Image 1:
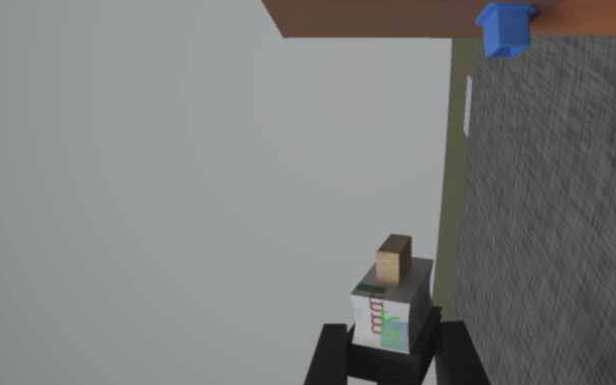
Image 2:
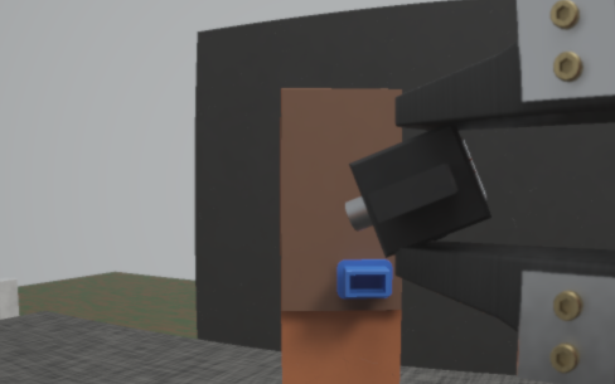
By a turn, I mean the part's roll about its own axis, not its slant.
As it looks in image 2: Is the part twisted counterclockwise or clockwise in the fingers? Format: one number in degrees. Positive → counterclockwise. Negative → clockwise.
21

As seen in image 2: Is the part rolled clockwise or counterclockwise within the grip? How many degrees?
Counterclockwise, 21°

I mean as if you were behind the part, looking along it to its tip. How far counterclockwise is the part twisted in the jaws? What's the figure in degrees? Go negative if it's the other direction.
21
